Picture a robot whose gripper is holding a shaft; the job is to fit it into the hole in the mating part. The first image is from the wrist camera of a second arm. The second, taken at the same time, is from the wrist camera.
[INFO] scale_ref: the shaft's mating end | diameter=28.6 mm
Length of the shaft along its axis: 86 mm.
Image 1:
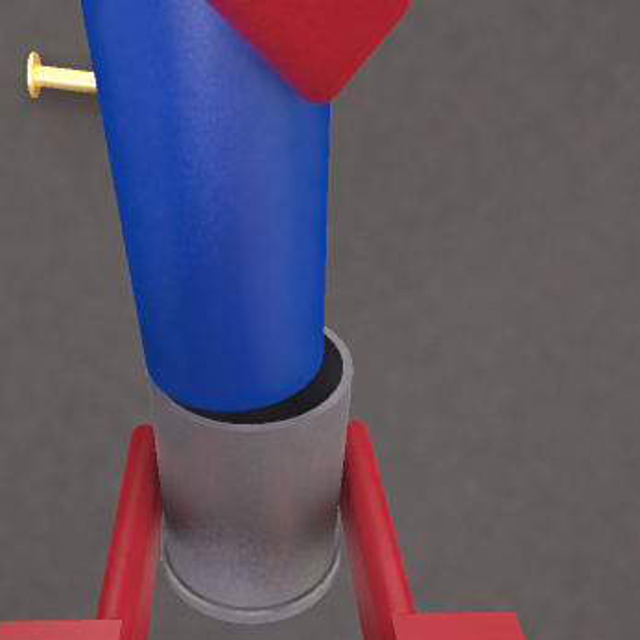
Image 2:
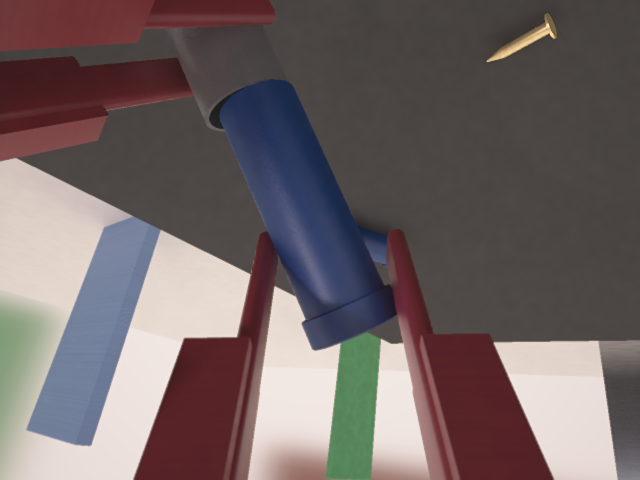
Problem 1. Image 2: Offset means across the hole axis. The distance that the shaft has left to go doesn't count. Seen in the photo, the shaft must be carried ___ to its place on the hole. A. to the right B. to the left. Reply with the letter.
B

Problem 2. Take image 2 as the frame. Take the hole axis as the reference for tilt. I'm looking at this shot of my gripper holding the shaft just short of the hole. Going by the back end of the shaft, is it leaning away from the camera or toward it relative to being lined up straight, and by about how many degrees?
Toward the camera, 3°

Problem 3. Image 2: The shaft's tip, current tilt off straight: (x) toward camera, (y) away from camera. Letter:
y
